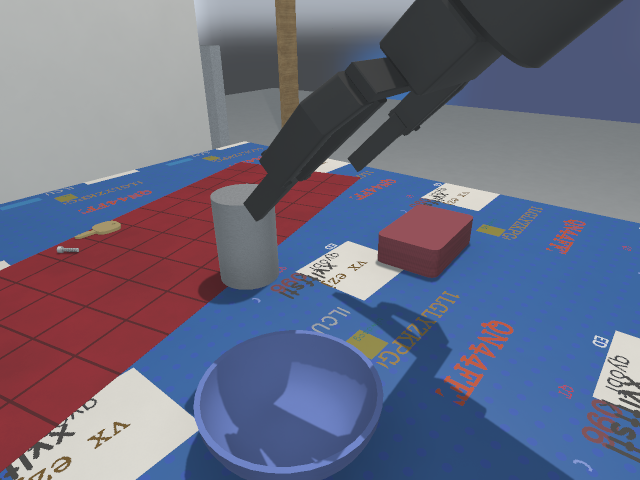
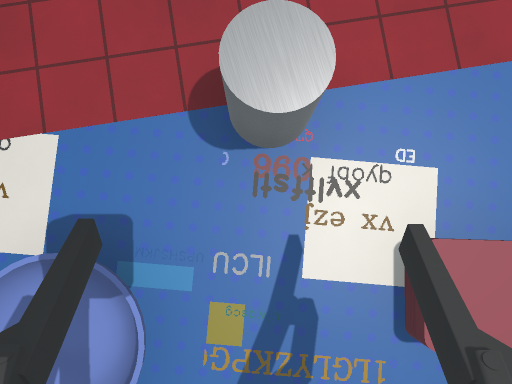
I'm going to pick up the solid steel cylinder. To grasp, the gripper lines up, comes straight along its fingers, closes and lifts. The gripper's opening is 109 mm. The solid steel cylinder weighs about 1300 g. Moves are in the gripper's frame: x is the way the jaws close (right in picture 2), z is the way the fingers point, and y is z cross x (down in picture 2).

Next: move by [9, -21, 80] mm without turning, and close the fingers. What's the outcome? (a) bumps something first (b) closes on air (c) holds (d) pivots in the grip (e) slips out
c
